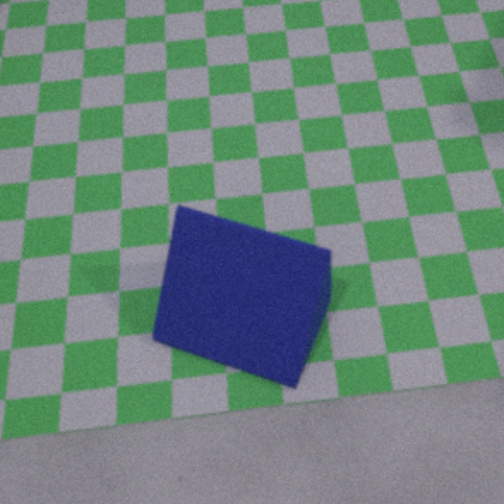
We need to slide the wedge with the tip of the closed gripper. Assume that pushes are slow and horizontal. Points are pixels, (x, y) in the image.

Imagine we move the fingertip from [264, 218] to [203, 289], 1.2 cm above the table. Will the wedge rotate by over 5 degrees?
Yes.
